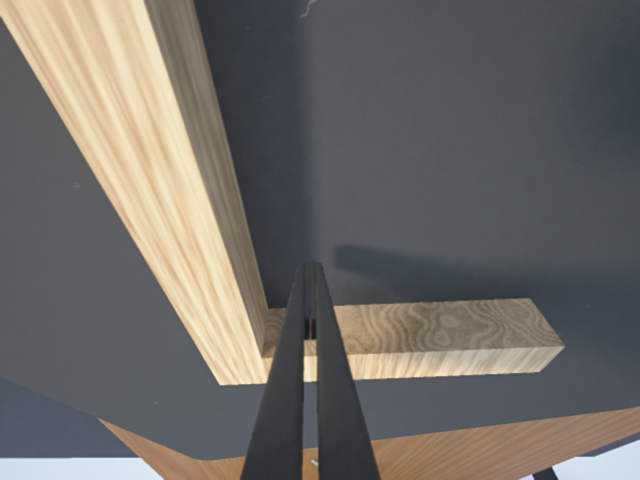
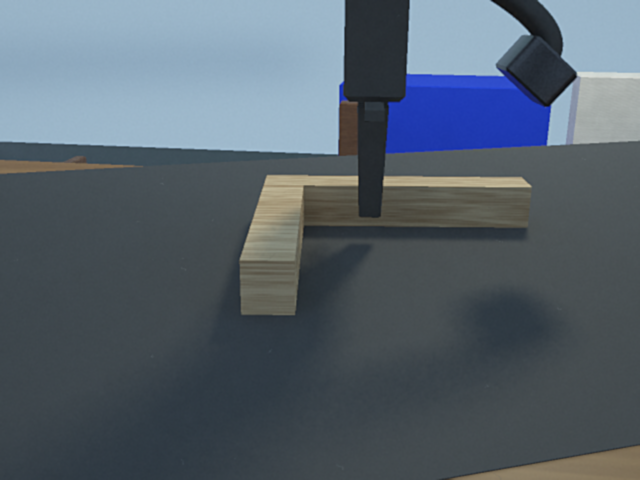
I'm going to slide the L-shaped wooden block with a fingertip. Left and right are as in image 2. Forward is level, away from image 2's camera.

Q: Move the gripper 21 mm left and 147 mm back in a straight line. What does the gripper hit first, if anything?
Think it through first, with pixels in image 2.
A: Path of the gripper's tip: (369, 215) to (340, 326)
Height above the table: 14 mm to 14 mm
Nothing is in the way.
Answer: Nothing
